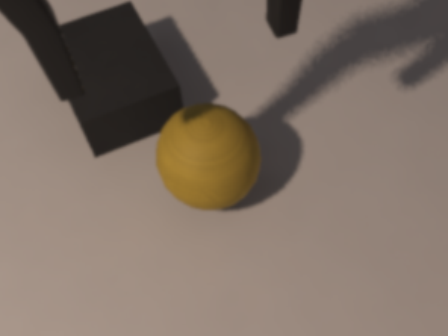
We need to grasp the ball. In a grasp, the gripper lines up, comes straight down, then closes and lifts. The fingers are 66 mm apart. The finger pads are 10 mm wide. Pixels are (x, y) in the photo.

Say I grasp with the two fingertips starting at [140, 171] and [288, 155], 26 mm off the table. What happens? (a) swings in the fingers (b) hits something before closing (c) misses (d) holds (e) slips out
d
